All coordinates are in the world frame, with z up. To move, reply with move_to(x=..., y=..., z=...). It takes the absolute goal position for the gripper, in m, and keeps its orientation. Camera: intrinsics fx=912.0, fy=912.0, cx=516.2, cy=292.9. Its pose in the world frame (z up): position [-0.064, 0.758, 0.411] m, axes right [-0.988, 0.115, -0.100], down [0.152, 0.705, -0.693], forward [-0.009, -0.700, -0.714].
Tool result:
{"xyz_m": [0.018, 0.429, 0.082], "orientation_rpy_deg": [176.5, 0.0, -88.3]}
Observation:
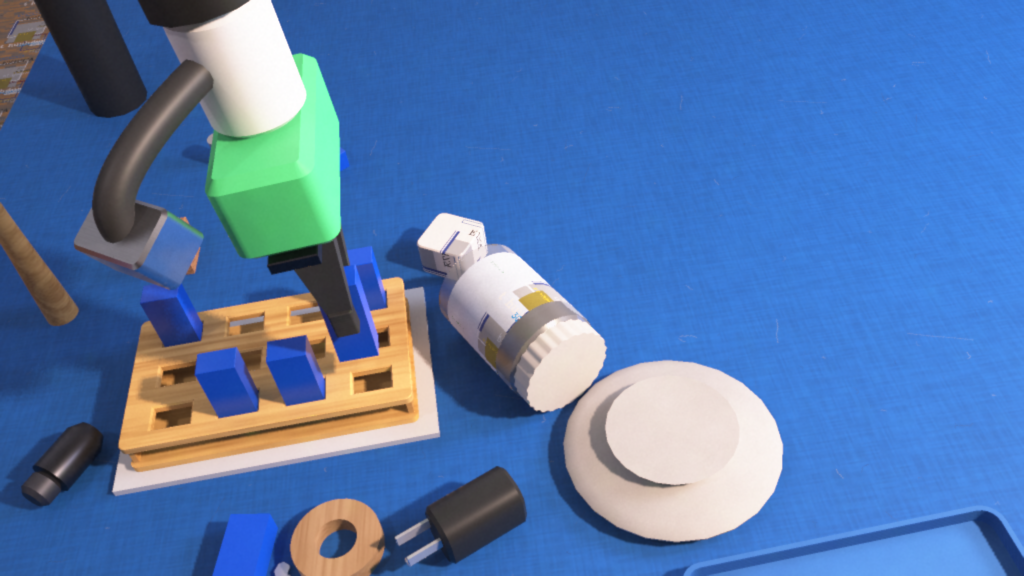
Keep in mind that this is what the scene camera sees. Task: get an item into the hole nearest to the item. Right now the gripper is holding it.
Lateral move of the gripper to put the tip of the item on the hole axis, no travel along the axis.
move_to(x=0.017, y=0.429, z=0.082)
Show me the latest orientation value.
[176.5, 0.0, -88.3]
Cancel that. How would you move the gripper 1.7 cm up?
move_to(x=0.018, y=0.429, z=0.099)
